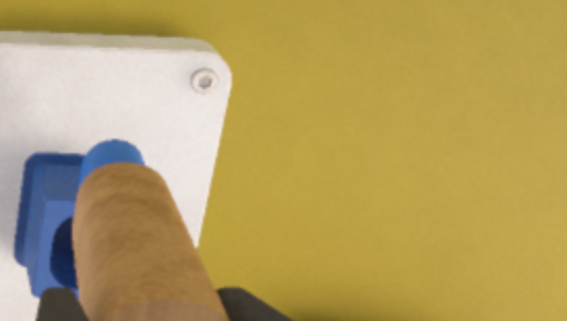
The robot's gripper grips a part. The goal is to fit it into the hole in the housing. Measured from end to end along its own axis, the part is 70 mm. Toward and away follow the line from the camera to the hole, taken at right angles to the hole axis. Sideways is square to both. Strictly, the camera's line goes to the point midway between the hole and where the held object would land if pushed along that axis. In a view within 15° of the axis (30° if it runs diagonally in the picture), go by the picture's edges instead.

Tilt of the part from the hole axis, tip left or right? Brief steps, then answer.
Tip at [110, 177]
50 mm back along its center line: [143, 302]
If it were straight, that would be at [161, 304]
The difference has a component of 16.3 px left
At about 7.03 px/mm, that's 16.3 / 7.03 = 2.3 mm
Its back end leans asin(2.3 / 50) = 3° that way, so its tip points right
=> Right
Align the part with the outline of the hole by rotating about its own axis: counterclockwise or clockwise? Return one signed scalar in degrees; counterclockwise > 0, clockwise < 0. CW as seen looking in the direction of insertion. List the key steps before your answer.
Across its tip, its midline runs from [81, 175] to [139, 179]
Matched to the hole, that would run from [81, 175] to [139, 179]
So it's rolled about 0°
=> 0
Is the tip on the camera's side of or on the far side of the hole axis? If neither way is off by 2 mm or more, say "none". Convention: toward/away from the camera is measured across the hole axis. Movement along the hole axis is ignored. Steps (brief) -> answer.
Tip at [110, 177], hole at [81, 251]
Gap along the axis ≈ 4.1 mm
Pushed straight in, it lands at [106, 169]
Its miss has a component of 70.3 px towards the camera
Scale that way ≈ 4.68 px/mm
Offset = 70.3 / 4.68 = 15.0 mm
=> Camera's side
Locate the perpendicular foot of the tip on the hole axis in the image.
[84, 261]
